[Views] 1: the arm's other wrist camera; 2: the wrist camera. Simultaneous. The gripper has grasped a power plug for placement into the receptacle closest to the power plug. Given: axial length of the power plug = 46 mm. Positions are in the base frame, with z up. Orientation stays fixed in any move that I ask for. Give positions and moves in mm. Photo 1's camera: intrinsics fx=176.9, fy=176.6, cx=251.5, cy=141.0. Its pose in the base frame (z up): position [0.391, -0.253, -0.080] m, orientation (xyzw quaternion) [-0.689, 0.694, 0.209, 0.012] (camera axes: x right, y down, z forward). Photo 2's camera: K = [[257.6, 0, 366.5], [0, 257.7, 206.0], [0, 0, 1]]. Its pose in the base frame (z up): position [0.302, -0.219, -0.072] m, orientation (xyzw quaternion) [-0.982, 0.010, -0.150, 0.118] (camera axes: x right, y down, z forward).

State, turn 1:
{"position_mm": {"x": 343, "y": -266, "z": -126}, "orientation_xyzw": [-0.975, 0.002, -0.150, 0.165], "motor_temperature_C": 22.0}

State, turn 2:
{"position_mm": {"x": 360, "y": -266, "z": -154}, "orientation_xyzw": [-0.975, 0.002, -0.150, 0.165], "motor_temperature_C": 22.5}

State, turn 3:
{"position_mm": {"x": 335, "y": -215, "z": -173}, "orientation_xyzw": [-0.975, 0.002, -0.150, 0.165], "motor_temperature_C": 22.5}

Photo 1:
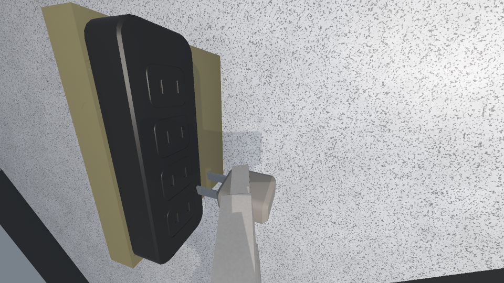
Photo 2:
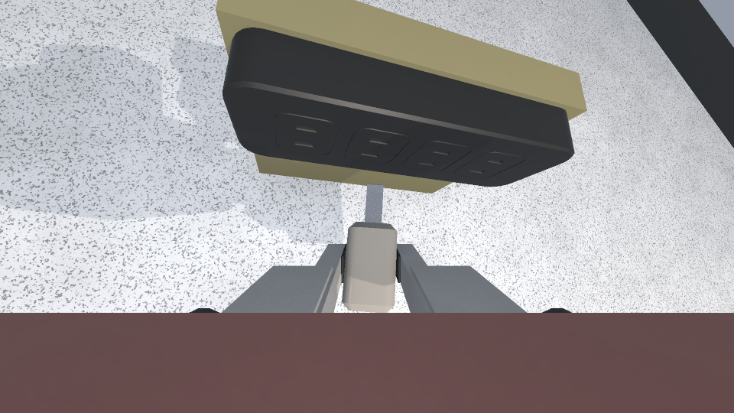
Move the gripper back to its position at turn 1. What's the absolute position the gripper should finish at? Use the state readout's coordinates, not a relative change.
{"x": 343, "y": -266, "z": -126}
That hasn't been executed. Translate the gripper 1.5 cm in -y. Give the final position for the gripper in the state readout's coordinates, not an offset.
{"x": 335, "y": -230, "z": -173}
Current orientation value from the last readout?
[-0.975, 0.002, -0.150, 0.165]
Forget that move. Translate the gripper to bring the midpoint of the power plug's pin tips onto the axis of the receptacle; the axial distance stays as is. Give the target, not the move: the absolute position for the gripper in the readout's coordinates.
{"x": 335, "y": -215, "z": -174}
